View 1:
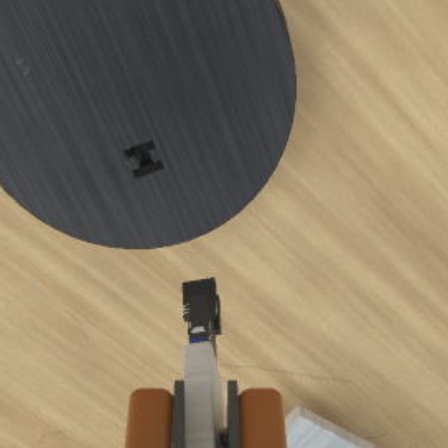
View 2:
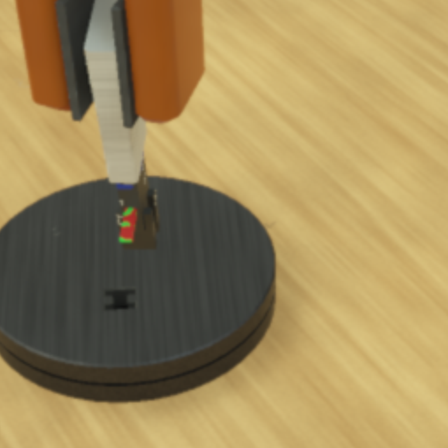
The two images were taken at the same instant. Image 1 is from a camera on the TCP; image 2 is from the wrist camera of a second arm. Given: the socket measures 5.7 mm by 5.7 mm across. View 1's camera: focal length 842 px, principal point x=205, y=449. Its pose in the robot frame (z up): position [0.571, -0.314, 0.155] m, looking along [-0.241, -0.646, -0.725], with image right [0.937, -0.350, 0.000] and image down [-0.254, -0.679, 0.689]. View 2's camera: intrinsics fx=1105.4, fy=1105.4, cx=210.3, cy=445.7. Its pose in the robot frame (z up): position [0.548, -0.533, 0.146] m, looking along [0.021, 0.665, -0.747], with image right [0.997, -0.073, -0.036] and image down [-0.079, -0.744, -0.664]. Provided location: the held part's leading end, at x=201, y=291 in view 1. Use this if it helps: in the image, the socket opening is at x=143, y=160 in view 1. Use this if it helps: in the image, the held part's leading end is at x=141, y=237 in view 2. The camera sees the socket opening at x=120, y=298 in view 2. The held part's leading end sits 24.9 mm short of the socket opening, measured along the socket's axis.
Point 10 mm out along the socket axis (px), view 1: x=140, y=185
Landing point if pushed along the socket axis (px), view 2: x=153, y=349

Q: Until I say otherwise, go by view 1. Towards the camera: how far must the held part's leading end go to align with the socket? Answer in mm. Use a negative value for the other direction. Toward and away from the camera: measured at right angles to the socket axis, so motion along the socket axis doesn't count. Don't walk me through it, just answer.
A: 10.7

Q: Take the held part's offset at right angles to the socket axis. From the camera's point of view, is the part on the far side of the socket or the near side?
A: The far side
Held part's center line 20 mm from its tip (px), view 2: x=126, y=143

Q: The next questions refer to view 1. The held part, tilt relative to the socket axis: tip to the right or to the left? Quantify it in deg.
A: 2 degrees left
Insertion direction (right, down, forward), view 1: [0.00, -0.69, 0.72]
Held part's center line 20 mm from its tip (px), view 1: x=203, y=379

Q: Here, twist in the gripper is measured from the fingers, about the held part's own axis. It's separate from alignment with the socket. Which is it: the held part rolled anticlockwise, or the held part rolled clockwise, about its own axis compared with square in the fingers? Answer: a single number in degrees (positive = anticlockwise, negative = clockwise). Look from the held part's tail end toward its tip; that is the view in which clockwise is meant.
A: 11
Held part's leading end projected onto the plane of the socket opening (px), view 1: x=202, y=218

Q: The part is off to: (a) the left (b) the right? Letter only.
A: b

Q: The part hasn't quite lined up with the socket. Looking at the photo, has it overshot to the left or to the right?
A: It has overshot to the right.
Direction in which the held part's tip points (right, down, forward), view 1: [-0.02, -0.80, 0.60]
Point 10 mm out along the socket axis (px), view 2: x=114, y=256

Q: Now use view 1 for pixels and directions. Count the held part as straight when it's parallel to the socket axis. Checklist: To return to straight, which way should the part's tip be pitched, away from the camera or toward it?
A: The tip should be pitched 9° away from the camera.

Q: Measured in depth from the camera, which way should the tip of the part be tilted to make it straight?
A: Away from the camera

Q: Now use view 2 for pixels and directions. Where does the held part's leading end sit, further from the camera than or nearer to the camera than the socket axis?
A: Nearer
